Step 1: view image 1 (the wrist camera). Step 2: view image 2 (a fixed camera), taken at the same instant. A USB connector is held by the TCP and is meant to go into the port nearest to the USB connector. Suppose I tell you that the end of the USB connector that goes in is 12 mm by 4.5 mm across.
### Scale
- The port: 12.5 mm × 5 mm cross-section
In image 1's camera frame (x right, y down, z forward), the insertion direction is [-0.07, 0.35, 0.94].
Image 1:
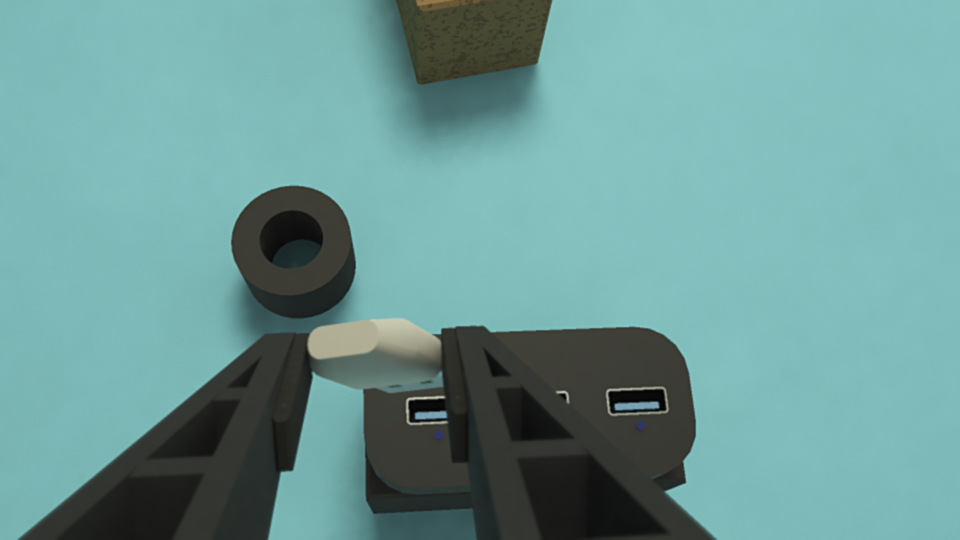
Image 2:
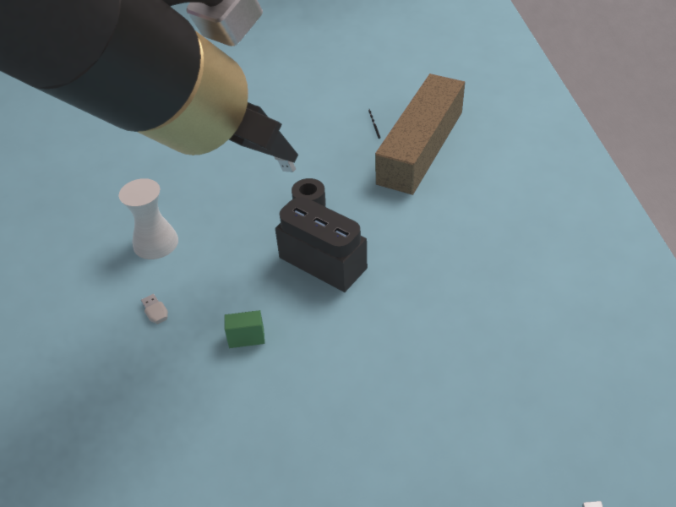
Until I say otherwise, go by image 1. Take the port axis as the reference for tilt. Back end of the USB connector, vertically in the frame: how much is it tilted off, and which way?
3°, down

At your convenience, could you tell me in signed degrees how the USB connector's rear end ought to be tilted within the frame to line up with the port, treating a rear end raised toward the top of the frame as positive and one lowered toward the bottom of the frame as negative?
+3°

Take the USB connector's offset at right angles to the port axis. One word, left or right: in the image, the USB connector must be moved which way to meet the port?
right

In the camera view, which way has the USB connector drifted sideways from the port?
To the left

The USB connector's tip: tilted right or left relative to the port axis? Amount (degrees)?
21° right

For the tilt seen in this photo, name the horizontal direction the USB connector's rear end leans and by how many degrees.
Left, 21°

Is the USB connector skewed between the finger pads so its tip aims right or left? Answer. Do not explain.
right

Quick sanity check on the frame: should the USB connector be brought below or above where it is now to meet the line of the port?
Above

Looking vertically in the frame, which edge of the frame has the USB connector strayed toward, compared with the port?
The bottom edge
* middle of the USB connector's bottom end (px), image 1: (422, 375)
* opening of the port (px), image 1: (437, 410)
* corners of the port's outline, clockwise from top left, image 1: (407, 399), (466, 397), (468, 420), (408, 423)
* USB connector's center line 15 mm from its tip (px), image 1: (385, 358)
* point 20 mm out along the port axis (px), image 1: (440, 390)
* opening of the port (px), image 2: (300, 211)
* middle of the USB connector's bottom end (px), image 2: (289, 170)
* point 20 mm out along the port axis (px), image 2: (298, 194)
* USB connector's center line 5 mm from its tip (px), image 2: (287, 165)
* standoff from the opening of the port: 46.0 mm
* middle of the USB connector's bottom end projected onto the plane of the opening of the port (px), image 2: (294, 212)
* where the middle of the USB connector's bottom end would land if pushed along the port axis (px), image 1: (421, 425)
